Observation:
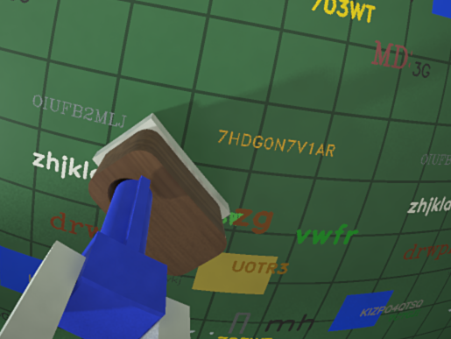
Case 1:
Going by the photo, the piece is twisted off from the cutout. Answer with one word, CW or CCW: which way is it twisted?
CCW
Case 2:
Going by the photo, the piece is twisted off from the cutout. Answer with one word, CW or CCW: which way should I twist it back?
CW
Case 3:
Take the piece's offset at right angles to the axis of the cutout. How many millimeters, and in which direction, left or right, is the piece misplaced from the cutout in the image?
3 mm, right
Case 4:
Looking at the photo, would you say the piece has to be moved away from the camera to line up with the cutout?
Yes
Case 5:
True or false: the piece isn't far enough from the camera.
True
